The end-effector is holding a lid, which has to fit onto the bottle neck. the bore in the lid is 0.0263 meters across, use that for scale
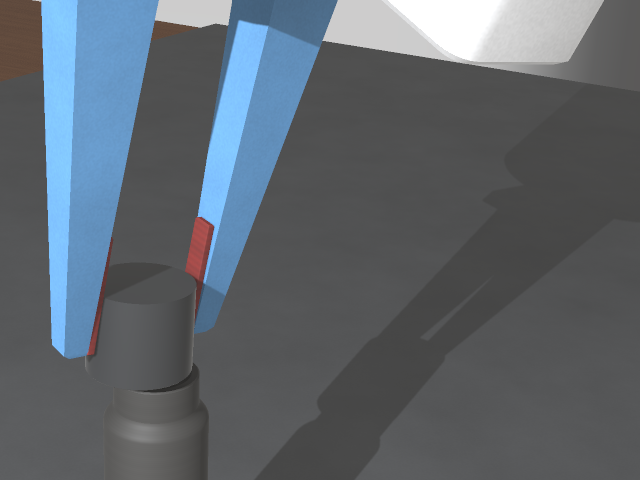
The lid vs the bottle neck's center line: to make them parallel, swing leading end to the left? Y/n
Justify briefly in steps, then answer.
Leading end at (139, 366)
20 mm back along its center line: (141, 300)
If it were straight, that would be at (138, 301)
The difference has a component of 2.6 px to the right
At about 3.71 px/mm, that's 2.6 / 3.71 = 0.7 mm
Its back end leans asin(0.7 / 20) = 2° that way, so its leading end points to the left
=> no
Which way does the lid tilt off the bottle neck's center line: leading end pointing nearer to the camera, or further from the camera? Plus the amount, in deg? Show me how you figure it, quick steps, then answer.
Leading end at (139, 366)
20 mm back along its center line: (141, 300)
If it were straight, that would be at (138, 301)
The difference has a component of 0.8 px further from the camera
At about 1.55 px/mm, that's 0.8 / 1.55 = 0.5 mm
Its back end leans asin(0.5 / 20) = 1° that way, so its leading end points nearer to the camera
=> nearer, 1 deg
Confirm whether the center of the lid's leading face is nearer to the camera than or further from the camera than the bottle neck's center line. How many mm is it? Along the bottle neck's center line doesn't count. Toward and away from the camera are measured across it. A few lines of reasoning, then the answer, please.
Leading end at (139, 366), bottle neck at (156, 371)
Gap along the axis ≈ 3.6 mm
Pushed straight on, it lands at (139, 377)
Its miss has a component of 5.3 px nearer to the camera
Scale that way ≈ 1.71 px/mm
Offset = 5.3 / 1.71 = 3.1 mm
=> nearer, 3.1 mm
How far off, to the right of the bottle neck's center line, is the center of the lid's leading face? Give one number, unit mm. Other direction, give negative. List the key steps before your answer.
Leading end at (139, 366), bottle neck at (156, 371)
Gap along the axis ≈ 3.6 mm
Pushed straight on, it lands at (139, 377)
Its miss has a component of 17.5 px to the left
Scale that way ≈ 3.59 px/mm
Offset = 17.5 / 3.59 = 4.9 mm
=> -4.9
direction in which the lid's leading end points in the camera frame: [-0.09, 0.94, 0.34]
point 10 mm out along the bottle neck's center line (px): (156, 340)
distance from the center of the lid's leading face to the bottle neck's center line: 5.8 mm
